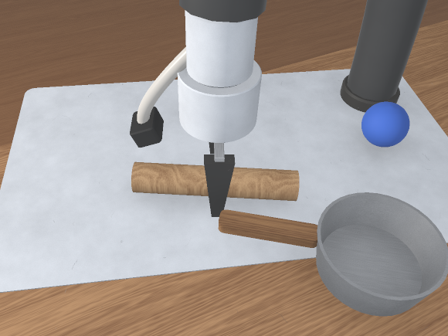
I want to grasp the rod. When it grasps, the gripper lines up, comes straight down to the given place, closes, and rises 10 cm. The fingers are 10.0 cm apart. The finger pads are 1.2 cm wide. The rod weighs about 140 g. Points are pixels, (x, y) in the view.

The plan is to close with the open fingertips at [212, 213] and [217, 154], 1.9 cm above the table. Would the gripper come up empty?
No.
